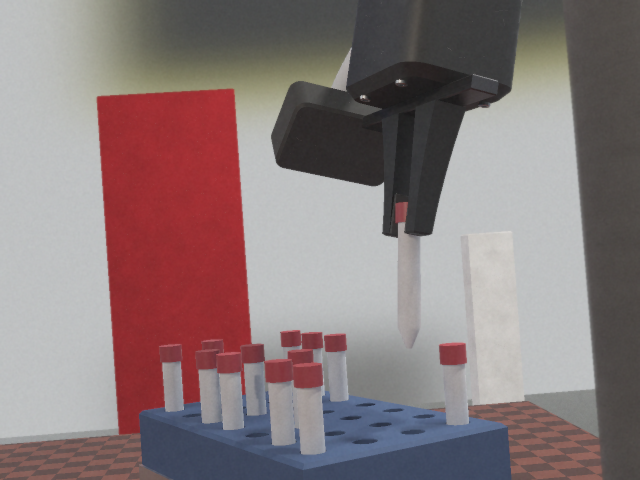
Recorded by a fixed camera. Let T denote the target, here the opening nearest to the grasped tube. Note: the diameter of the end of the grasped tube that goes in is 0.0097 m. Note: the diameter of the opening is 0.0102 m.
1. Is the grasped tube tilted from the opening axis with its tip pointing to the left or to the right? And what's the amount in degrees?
4° left
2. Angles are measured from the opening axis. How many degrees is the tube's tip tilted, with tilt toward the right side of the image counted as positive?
-4°
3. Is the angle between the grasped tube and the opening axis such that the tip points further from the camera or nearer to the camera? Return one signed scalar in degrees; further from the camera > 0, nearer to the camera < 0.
-5
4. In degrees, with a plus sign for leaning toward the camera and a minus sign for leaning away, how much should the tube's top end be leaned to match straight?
+5°
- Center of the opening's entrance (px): (412, 431)
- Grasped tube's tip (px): (409, 348)
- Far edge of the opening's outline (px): (412, 429)
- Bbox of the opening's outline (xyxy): [400, 429, 424, 434]
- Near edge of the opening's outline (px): (412, 434)
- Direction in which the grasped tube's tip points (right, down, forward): [-0.01, 1.00, -0.09]
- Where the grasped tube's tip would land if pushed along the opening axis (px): (415, 431)
